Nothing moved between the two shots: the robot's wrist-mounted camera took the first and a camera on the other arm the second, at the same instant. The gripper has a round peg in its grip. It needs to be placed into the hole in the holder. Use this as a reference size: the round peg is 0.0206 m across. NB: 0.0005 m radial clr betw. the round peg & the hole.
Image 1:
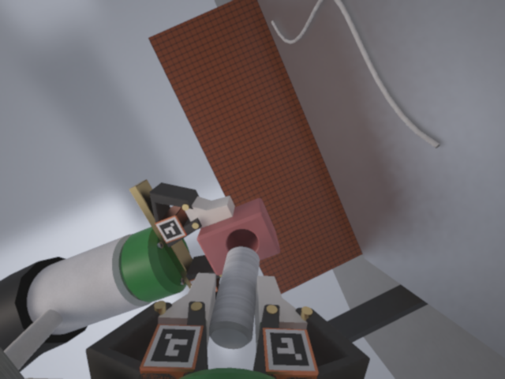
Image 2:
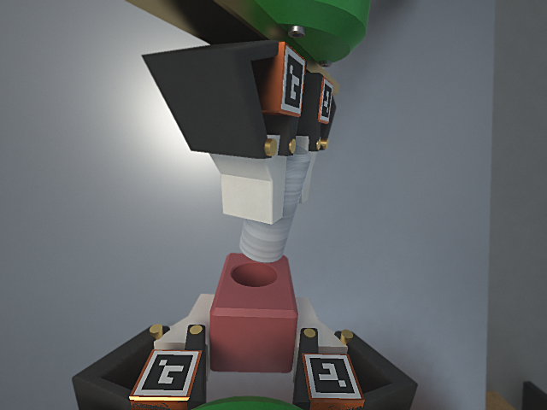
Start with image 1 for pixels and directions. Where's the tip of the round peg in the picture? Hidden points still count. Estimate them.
[243, 256]

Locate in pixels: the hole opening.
[242, 243]

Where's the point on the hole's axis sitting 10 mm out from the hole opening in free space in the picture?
[242, 252]

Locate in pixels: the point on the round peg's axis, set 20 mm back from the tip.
[238, 283]

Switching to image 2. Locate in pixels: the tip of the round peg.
[260, 251]

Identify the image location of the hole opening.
[254, 272]

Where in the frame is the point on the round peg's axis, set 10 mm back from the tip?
[265, 233]

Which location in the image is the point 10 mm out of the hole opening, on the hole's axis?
[255, 253]

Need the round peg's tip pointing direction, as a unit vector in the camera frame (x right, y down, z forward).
[-0.22, 0.87, 0.44]

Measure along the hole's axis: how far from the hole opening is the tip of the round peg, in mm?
11.7 mm

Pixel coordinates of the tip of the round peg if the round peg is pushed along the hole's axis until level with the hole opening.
[259, 273]

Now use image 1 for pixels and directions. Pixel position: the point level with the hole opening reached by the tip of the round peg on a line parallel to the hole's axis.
[243, 246]

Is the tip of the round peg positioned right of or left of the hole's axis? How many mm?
0.8 mm right

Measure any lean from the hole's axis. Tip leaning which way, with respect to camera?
Toward the camera.

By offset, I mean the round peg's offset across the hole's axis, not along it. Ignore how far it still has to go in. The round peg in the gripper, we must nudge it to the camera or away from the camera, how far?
To the camera, 2.3 mm.

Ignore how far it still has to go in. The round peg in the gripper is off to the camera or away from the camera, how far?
Away from the camera, 2.3 mm.

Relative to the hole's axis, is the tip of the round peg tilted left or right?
right

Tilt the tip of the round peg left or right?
Left

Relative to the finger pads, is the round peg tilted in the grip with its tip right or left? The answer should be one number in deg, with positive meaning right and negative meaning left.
6
